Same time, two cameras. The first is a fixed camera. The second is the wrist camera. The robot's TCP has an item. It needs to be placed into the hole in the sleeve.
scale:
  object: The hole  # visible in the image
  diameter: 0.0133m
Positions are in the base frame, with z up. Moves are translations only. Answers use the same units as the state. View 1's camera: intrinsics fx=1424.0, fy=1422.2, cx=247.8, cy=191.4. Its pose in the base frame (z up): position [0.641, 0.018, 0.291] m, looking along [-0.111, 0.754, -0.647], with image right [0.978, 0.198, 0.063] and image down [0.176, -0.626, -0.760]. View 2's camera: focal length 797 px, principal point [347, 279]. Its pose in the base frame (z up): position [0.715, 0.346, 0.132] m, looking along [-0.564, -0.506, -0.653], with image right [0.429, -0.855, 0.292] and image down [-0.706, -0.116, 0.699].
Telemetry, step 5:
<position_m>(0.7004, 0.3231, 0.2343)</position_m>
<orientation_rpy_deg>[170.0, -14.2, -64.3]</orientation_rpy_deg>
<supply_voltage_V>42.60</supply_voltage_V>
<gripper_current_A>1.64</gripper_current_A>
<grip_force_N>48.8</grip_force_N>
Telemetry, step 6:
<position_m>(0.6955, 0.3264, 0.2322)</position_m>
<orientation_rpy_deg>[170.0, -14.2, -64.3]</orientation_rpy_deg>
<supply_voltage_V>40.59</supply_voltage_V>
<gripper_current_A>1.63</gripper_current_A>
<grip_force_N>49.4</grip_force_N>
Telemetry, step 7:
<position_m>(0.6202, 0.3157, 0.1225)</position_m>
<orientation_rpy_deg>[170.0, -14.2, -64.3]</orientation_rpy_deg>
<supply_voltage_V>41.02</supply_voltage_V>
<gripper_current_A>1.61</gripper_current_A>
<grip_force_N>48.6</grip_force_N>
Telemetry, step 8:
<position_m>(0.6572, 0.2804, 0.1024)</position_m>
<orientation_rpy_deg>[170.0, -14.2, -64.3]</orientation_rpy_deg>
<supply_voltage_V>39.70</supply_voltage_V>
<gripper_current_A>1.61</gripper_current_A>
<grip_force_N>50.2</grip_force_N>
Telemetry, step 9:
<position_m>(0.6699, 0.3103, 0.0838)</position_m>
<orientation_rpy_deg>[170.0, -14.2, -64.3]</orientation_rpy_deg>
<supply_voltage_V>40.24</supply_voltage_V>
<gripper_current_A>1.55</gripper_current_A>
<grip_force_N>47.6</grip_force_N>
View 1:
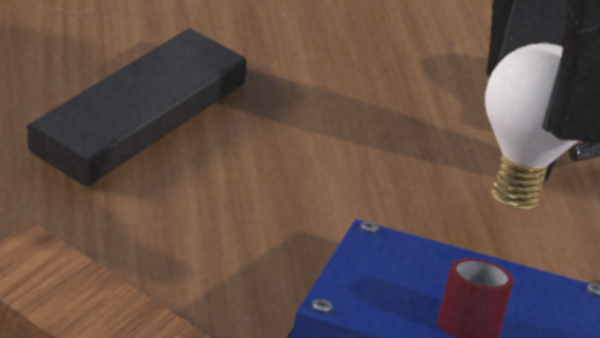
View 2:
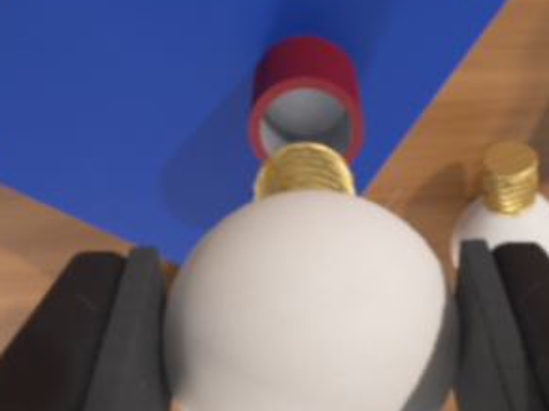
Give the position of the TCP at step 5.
(0.7004, 0.3231, 0.2343)

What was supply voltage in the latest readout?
40.24 V

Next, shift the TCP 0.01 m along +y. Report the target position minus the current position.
(0.0000, 0.0100, 0.0000)
